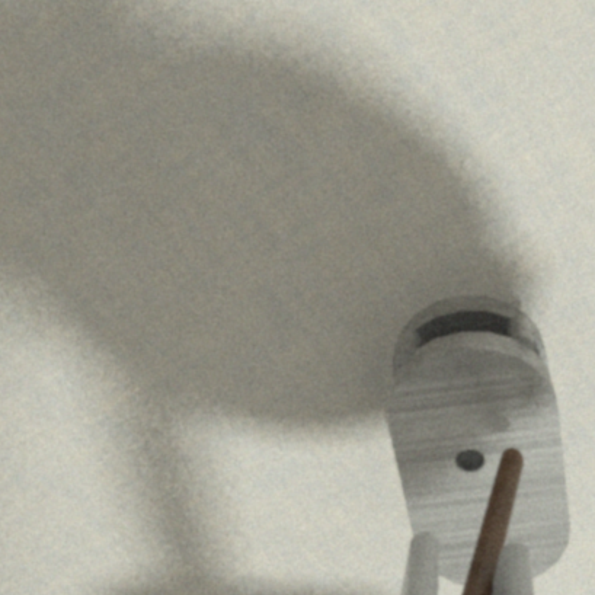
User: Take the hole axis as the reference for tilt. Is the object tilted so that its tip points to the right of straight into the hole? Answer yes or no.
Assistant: yes
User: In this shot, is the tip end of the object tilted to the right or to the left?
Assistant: It's tilted to the right.
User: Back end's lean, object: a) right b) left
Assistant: b
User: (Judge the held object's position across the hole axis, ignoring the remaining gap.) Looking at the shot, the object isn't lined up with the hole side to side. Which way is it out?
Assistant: Right
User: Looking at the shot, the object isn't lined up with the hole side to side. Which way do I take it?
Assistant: Left
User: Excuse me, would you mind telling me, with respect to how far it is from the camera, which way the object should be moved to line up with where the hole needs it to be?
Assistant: Farther from the camera
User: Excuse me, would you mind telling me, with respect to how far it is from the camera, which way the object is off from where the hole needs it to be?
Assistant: Too near the camera
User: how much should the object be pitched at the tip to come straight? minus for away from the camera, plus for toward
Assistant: +4.2°
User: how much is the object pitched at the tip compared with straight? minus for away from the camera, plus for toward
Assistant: -4.2°
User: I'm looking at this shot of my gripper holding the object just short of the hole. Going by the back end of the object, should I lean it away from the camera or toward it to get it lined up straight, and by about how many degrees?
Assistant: Away from the camera, 4.2°
